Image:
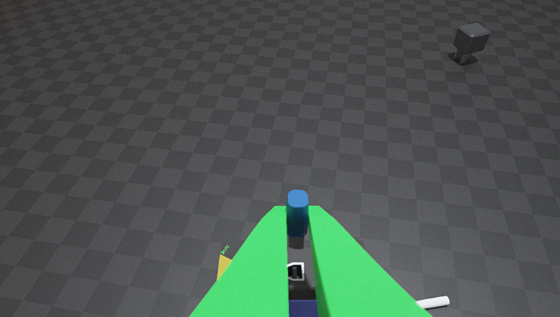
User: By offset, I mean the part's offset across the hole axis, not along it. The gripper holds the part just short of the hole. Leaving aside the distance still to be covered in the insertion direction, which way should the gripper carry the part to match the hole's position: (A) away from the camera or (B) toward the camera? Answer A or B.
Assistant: B
